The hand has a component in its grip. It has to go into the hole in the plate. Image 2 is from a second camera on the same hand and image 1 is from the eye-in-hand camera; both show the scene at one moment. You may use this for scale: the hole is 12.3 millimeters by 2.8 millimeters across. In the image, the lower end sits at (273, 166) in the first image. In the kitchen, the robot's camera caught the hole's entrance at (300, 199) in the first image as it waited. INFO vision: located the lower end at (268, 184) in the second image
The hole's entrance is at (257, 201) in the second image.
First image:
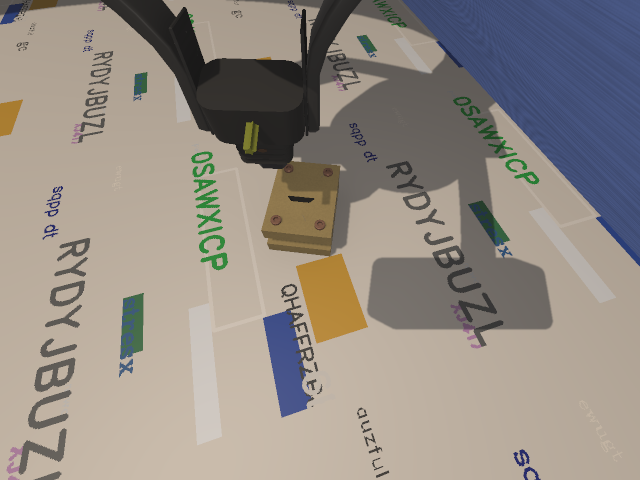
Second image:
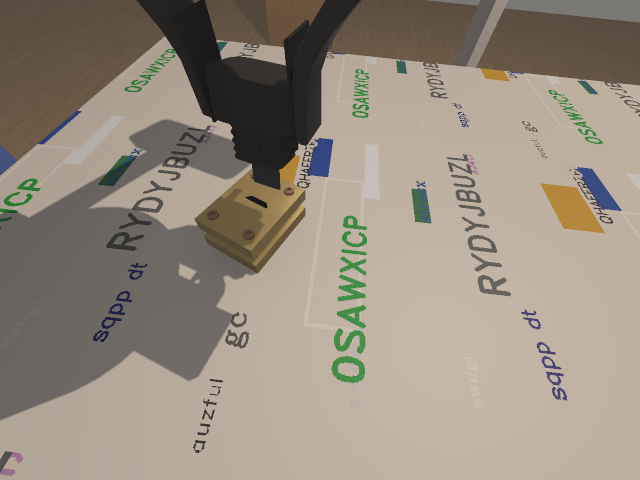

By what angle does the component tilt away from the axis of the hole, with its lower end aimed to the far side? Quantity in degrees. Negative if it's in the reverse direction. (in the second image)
-8
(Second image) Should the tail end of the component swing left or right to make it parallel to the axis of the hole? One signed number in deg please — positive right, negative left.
-4
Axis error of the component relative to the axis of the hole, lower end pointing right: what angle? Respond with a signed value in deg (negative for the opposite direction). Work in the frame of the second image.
-4
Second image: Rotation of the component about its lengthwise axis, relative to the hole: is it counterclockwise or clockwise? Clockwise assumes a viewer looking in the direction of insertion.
counterclockwise
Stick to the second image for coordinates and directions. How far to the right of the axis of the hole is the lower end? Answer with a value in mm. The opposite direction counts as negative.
6
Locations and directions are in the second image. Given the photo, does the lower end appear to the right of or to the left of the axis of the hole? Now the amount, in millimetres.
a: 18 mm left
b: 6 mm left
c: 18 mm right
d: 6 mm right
d
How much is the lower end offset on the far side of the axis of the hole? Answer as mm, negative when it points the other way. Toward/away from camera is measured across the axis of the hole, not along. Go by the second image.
-9
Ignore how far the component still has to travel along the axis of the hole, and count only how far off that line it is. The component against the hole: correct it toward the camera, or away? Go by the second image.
away
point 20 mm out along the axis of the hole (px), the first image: (296, 169)
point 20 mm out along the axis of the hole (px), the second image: (250, 167)
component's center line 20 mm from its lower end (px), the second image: (264, 135)
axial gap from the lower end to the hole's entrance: 18 mm
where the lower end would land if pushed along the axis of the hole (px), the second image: (272, 214)
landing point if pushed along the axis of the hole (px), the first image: (279, 193)
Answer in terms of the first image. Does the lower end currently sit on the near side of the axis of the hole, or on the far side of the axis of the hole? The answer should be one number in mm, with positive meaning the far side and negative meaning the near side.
6
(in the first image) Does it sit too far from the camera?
Yes.
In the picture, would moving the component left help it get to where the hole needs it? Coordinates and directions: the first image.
No
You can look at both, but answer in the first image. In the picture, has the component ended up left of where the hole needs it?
Yes
